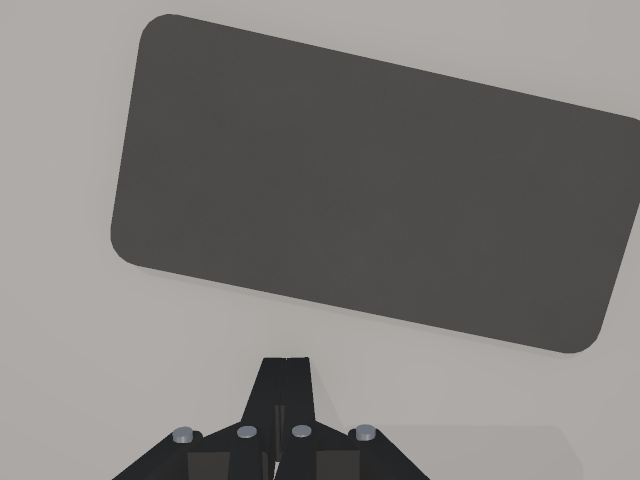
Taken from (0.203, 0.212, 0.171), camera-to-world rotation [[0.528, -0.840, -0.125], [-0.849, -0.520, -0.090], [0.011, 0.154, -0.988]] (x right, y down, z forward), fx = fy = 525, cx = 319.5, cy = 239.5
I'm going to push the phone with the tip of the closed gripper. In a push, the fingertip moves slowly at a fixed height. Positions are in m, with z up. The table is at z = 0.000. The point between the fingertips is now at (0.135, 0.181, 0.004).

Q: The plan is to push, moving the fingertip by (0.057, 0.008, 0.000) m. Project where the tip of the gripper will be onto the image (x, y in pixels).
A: (358, 224)

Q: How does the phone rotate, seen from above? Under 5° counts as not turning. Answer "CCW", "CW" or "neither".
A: neither
